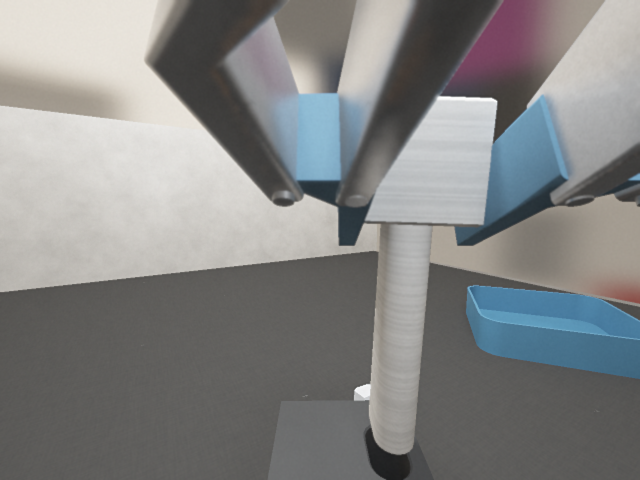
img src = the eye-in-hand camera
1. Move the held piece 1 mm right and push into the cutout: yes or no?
No. That move goes the wrong way. Move the held piece 1 mm left. Then slide it straight in.
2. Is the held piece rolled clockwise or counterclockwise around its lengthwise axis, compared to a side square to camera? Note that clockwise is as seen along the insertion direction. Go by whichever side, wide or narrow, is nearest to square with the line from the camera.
counterclockwise
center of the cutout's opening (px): (386, 448)
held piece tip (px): (389, 428)
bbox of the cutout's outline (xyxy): [365, 424, 410, 479]
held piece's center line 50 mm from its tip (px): (398, 307)
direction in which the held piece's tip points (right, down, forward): [-0.03, 0.99, 0.14]
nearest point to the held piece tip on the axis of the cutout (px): (387, 428)
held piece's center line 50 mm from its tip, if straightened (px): (393, 306)
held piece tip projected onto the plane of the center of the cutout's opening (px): (388, 448)
